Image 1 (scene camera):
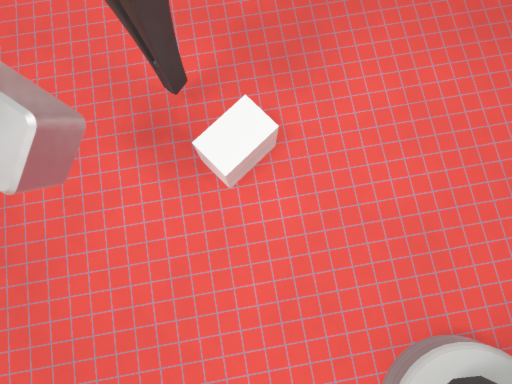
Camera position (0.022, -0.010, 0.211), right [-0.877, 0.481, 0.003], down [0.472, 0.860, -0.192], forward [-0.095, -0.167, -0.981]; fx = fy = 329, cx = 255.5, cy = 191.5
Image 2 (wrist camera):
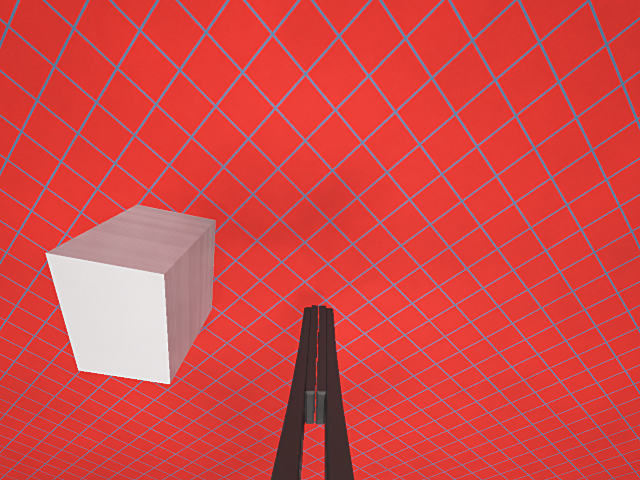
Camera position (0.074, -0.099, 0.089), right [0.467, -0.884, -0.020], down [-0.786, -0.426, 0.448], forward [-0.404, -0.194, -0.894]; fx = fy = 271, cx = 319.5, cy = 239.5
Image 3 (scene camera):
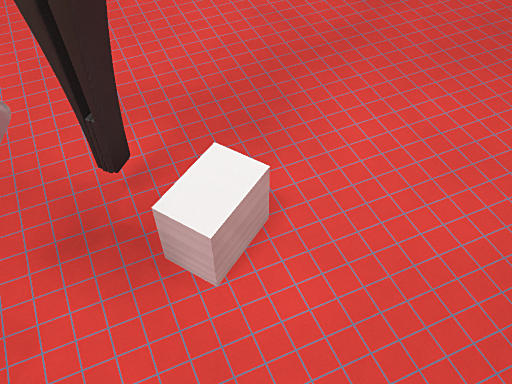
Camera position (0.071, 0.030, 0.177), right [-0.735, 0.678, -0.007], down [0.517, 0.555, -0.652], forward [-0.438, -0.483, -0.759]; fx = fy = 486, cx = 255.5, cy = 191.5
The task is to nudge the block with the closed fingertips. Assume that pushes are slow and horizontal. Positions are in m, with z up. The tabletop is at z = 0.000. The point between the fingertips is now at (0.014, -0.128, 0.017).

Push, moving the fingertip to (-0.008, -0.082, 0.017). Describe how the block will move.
It slides, and turns clockwise by about 20° (seen from above).

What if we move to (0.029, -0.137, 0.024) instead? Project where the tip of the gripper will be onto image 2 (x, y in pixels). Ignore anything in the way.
(365, 311)

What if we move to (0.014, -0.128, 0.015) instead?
(318, 313)
